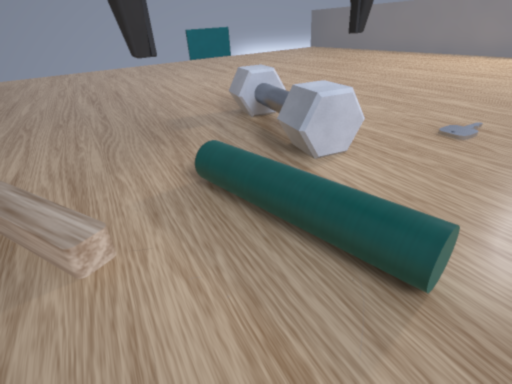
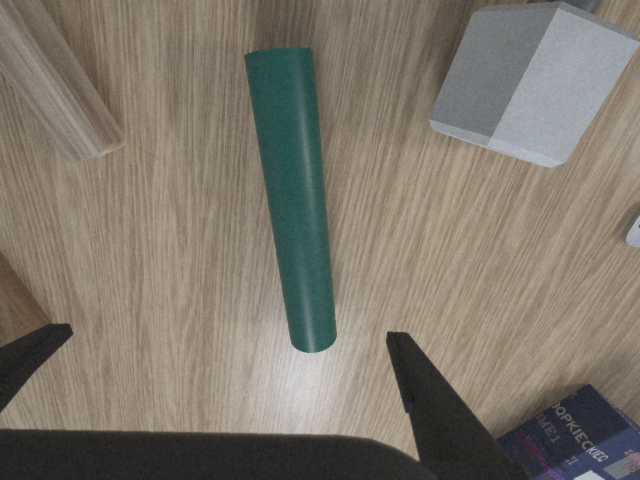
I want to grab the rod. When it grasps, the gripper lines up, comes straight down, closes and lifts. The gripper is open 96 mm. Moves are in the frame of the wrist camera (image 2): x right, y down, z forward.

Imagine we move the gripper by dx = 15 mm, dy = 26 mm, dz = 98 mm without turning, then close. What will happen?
It's held firmly, and lifts cleanly.

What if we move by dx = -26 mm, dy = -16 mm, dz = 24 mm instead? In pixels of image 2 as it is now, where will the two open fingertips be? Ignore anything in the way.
(55, 267) and (305, 274)

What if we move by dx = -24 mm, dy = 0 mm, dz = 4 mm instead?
(7, 324) and (310, 332)
